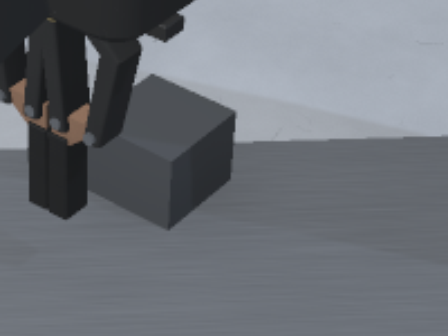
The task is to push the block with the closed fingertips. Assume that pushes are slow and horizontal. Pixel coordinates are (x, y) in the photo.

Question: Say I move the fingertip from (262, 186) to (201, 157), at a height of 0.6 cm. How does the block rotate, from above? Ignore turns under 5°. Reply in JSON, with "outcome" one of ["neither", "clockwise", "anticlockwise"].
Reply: {"outcome": "anticlockwise"}
